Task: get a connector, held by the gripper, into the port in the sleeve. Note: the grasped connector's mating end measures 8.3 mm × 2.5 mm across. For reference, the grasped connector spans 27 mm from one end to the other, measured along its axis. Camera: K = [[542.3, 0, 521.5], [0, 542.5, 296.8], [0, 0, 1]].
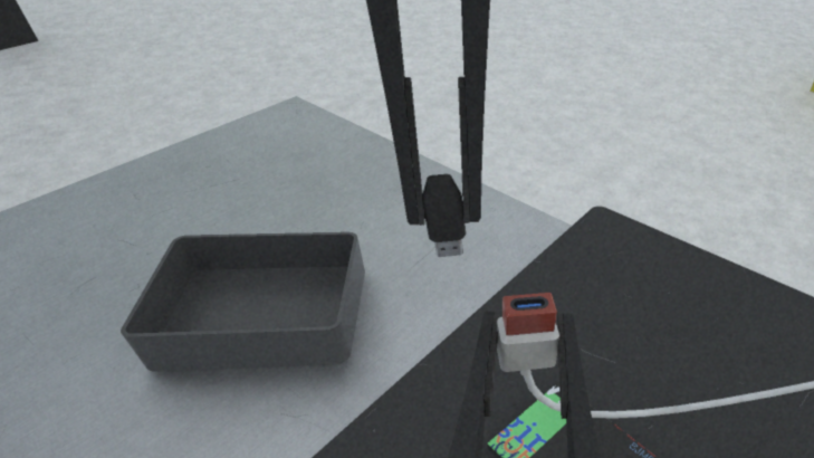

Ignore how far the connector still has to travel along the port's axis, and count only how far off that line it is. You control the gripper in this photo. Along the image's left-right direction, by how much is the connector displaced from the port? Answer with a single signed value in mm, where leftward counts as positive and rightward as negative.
+23.3 mm
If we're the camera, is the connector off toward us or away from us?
away from us
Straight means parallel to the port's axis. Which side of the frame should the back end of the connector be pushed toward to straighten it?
Right
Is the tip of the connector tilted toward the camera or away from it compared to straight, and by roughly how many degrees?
Away from the camera, 3°
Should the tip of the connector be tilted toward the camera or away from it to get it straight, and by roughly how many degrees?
Toward the camera, 3°
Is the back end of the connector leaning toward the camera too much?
Yes
